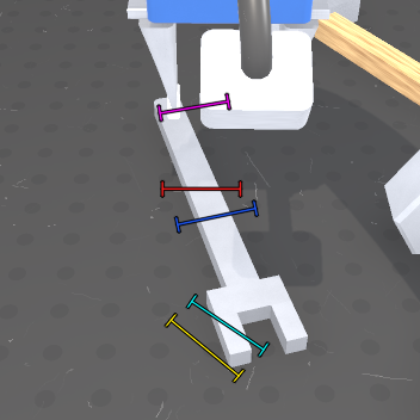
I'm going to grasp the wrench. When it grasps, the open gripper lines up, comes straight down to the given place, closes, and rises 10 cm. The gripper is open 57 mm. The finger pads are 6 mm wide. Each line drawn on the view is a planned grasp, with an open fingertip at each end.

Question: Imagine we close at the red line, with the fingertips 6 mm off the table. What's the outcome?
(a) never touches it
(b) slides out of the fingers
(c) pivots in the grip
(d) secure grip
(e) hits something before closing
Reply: c
